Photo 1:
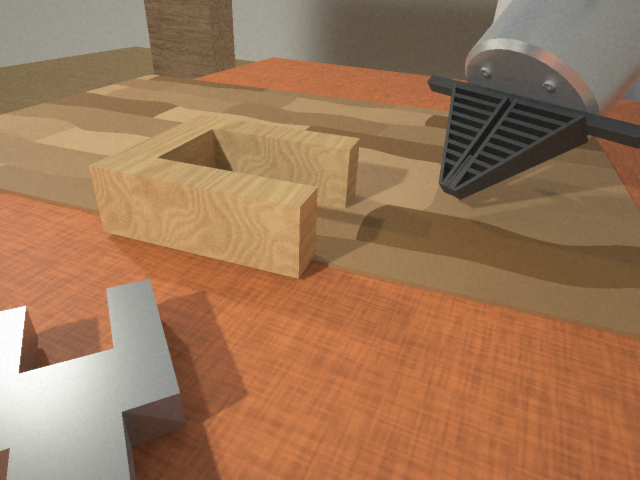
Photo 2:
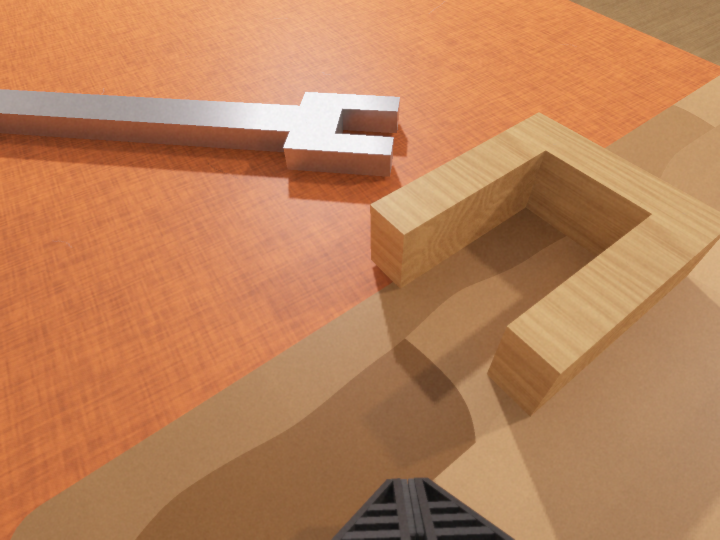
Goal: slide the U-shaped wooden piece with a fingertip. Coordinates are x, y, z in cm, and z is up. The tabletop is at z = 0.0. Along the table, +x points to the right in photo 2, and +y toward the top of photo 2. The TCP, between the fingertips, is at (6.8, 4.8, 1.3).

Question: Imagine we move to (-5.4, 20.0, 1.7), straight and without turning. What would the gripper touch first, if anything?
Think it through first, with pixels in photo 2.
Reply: Path of the gripper's tip: (407, 491) to (128, 144)
Height above the table: 1.3 cm to 1.7 cm
Nothing is in the way.
Answer: Nothing
